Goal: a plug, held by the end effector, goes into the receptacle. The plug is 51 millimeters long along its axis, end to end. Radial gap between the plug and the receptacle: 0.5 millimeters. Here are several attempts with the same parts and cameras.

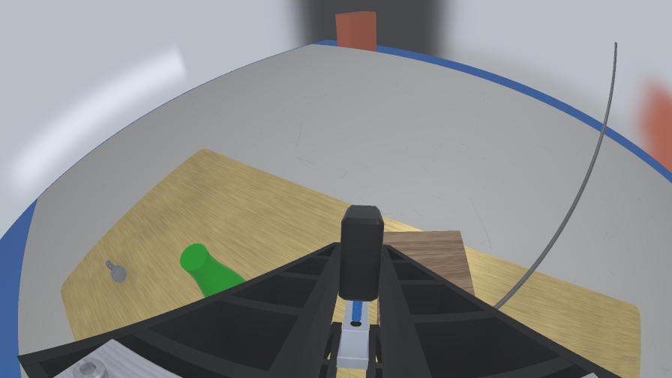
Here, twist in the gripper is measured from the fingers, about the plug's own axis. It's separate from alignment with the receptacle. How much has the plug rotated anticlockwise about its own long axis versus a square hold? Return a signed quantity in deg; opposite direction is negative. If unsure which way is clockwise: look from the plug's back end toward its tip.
0
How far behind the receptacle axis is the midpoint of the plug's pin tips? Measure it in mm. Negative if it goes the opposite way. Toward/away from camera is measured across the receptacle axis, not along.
0
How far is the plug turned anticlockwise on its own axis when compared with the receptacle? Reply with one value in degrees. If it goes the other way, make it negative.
0
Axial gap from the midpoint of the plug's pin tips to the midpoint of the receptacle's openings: 2 mm

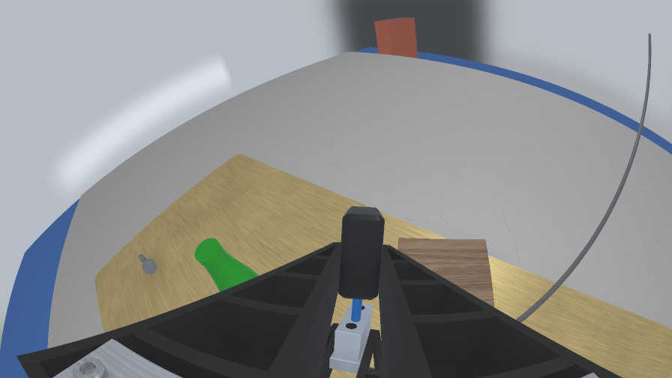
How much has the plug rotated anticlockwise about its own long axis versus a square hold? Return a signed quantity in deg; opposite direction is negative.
0
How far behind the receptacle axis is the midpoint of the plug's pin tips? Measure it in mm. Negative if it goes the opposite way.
0
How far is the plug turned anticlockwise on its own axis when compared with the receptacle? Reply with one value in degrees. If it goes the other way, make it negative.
10
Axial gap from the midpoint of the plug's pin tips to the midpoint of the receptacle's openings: 3 mm

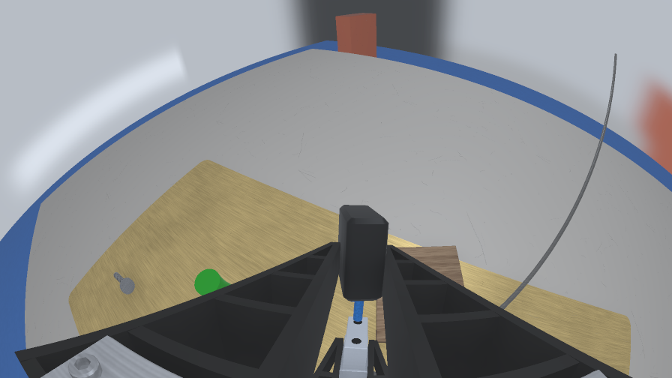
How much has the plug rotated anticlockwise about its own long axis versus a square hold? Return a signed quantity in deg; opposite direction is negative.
10
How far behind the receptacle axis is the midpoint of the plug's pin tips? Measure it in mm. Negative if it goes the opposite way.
-8
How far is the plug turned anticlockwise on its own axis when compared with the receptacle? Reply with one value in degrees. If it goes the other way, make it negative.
10
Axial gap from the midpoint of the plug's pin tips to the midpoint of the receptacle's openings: 20 mm

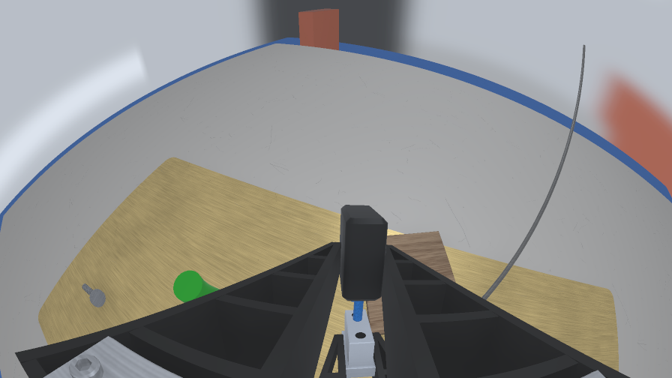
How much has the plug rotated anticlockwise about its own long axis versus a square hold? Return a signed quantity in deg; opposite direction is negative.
8
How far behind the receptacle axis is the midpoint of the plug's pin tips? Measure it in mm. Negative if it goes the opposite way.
-1
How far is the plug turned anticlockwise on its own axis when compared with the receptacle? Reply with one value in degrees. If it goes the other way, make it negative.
0
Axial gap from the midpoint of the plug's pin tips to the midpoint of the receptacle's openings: 10 mm

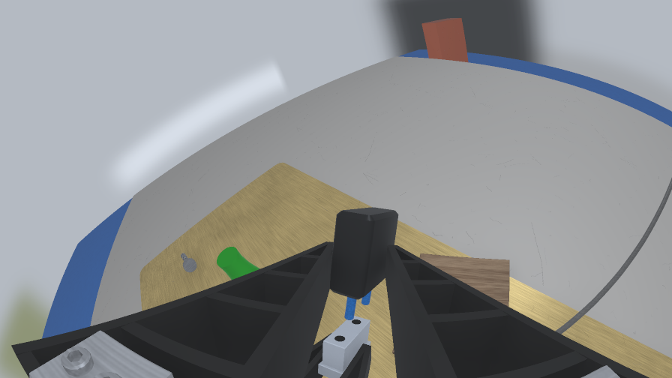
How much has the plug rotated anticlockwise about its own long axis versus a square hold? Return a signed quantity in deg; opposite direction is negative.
-23
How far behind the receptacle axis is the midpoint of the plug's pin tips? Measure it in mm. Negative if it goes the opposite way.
-3
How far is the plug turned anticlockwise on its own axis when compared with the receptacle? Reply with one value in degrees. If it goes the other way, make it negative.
0
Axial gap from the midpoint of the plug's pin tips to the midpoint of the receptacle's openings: 14 mm

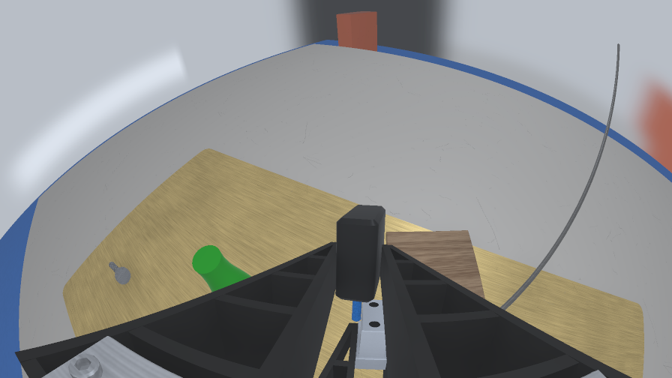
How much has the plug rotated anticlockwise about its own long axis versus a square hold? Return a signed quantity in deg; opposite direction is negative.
-9
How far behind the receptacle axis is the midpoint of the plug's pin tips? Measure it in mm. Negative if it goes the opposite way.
0
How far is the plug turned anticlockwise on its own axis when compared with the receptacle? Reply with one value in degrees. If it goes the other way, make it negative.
-9
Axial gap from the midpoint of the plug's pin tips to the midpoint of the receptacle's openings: 2 mm

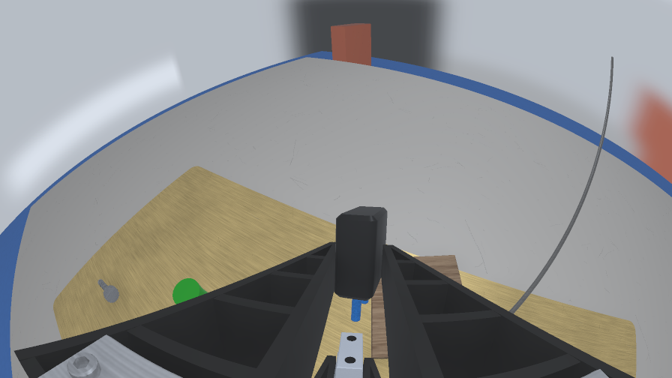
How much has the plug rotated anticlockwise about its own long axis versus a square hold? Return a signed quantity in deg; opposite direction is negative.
-11
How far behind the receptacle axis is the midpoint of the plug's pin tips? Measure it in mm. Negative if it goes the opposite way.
6
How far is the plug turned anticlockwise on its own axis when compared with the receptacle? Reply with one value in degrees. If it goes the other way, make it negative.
-13
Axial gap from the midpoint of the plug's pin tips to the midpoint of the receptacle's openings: 20 mm

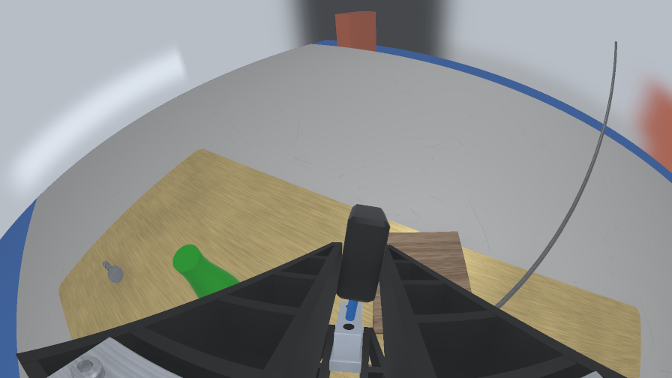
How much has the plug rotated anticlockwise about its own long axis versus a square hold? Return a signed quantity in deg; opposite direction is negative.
0
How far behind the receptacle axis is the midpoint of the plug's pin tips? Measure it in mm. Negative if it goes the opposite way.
3
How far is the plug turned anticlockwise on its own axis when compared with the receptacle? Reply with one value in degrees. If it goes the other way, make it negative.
0
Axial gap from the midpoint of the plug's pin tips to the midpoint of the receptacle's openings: 3 mm
